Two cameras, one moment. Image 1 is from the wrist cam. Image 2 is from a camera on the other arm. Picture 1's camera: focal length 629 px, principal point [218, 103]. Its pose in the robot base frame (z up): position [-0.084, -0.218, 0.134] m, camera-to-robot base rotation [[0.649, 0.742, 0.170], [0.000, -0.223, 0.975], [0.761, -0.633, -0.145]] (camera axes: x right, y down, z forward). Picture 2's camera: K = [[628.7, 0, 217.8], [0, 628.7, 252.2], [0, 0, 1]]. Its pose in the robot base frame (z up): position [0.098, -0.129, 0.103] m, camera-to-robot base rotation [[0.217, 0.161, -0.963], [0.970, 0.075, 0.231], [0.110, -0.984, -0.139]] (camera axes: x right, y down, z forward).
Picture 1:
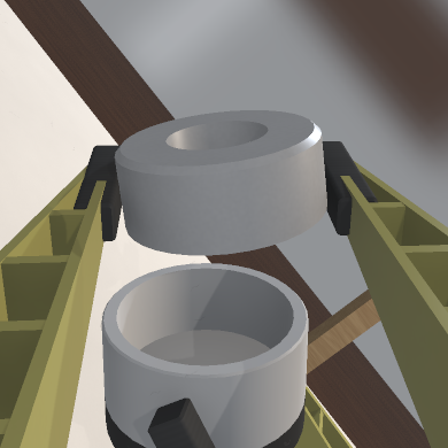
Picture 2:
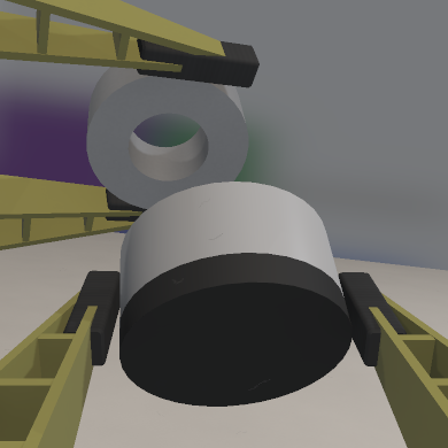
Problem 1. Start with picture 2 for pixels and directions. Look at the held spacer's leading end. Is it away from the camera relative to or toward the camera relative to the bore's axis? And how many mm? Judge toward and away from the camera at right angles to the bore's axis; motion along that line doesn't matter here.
7 mm toward
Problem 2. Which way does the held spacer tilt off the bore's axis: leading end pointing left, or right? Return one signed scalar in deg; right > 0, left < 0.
1.3
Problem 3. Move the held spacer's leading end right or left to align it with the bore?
right
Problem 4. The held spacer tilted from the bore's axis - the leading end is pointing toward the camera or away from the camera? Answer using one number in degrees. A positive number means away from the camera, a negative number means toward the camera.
-6.7
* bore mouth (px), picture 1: [205, 310]
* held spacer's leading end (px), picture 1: [225, 209]
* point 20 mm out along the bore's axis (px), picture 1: [205, 223]
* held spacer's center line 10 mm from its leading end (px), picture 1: [219, 158]
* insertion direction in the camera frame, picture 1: [0.00, 0.97, 0.22]
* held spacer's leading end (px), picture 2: [168, 148]
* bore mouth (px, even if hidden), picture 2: [224, 255]
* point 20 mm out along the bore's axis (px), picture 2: [215, 189]
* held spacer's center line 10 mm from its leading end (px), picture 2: [166, 125]
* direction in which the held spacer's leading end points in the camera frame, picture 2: [0.11, 0.68, -0.72]
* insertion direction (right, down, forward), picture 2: [0.09, 0.76, -0.64]
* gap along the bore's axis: 28 mm
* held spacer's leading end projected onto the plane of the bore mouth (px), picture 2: [174, 238]
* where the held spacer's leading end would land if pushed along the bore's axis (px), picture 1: [224, 342]
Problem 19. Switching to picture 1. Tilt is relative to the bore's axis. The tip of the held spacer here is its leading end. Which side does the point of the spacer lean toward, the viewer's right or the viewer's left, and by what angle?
The viewer's right, 6.8°
